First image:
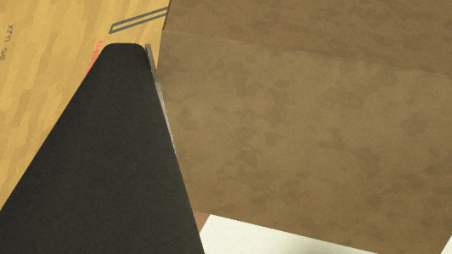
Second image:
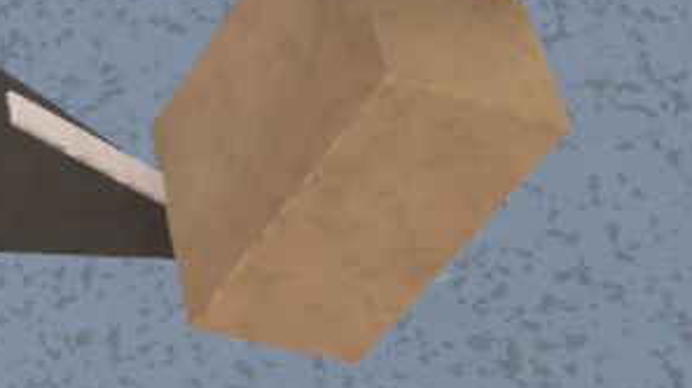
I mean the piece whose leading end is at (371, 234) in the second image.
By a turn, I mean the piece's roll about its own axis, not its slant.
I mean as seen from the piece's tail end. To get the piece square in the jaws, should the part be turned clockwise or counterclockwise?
Counterclockwise
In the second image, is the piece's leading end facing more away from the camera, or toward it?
Toward
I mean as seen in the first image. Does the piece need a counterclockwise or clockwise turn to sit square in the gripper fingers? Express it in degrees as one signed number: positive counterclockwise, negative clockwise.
16
